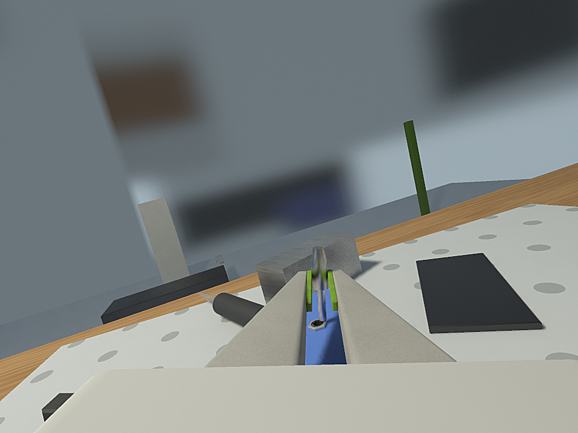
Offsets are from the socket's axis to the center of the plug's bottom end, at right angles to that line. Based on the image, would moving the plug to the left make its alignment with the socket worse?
No

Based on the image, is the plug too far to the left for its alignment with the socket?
No

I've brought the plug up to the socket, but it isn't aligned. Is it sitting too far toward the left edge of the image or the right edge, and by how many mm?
The right edge, 3 mm

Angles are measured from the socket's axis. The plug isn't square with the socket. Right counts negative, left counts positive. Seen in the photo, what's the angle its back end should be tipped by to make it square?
10°

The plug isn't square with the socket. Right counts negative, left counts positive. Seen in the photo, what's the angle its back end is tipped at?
-10°
